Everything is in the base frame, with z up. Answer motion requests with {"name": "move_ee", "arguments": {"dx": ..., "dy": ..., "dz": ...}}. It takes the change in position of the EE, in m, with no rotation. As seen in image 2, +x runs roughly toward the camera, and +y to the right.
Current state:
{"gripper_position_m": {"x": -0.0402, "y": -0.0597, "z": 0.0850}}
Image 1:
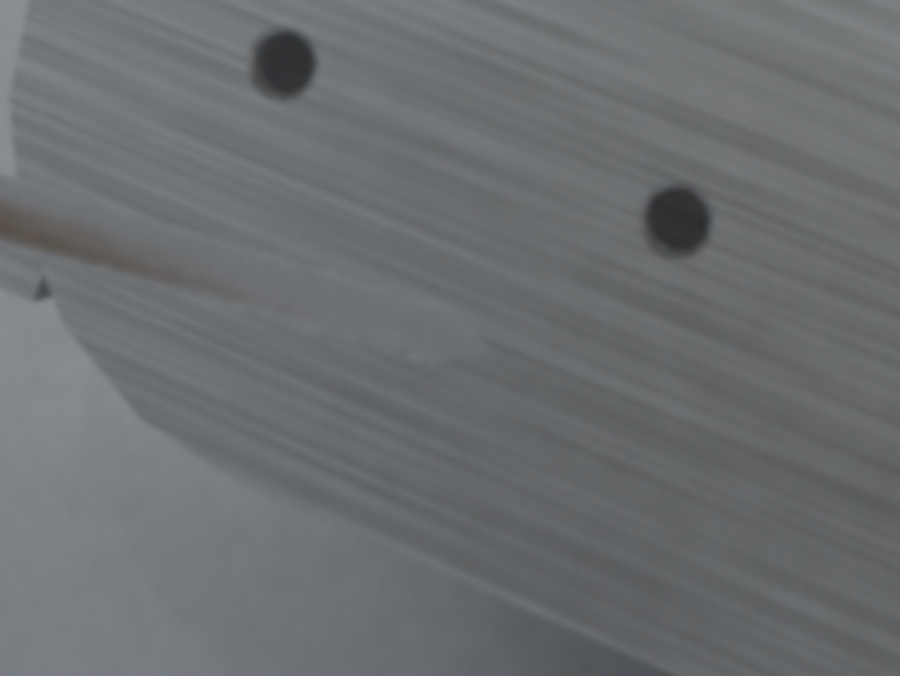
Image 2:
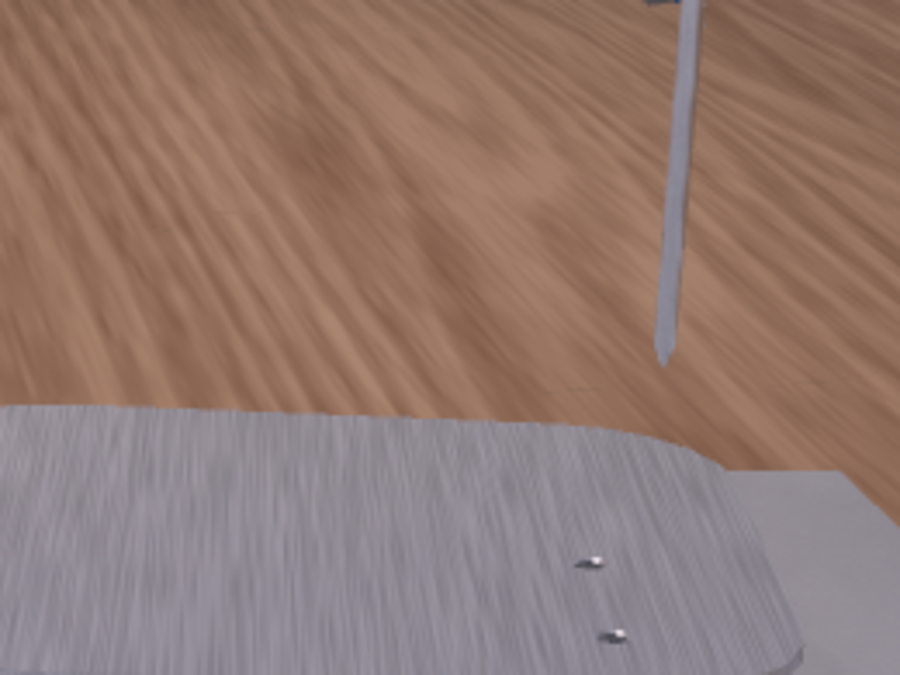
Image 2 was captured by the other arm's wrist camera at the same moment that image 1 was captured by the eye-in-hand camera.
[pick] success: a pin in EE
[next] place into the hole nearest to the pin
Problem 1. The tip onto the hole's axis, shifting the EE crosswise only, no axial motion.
{"name": "move_ee", "arguments": {"dx": -0.0027, "dy": -0.0052, "dz": 0.0000}}

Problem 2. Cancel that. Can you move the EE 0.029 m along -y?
{"name": "move_ee", "arguments": {"dx": 0.0000, "dy": -0.0290, "dz": 0.0000}}
